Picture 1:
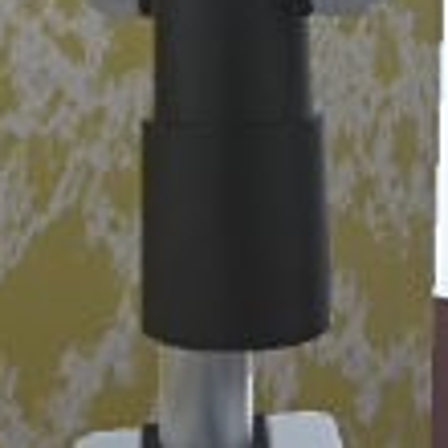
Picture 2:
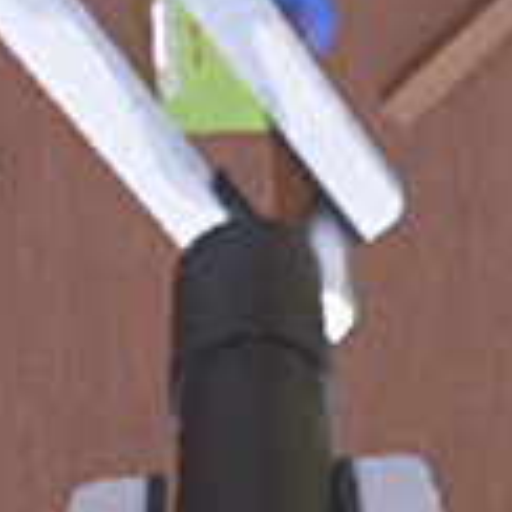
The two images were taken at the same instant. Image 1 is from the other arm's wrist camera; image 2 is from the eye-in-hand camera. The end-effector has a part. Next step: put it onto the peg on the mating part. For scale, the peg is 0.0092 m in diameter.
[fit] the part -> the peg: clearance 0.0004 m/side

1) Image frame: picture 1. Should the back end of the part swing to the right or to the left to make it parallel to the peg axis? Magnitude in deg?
0.0°
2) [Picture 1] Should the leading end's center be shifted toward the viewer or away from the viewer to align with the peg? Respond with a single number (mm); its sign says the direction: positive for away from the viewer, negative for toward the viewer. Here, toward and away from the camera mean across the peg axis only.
10.2
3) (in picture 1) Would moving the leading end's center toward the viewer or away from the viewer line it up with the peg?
away
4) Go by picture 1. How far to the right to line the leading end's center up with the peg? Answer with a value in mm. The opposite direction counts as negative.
-3.1
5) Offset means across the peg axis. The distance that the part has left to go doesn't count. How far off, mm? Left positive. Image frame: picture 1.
-3.1 mm
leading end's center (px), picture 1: (236, 325)
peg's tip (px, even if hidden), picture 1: (204, 300)
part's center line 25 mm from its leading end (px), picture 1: (231, 45)
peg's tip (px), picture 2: (317, 319)
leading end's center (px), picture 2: (247, 278)
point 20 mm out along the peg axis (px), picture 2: (333, 462)
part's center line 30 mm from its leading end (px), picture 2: (256, 504)
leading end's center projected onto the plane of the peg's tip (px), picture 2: (247, 277)
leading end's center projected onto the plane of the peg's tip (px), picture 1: (236, 327)
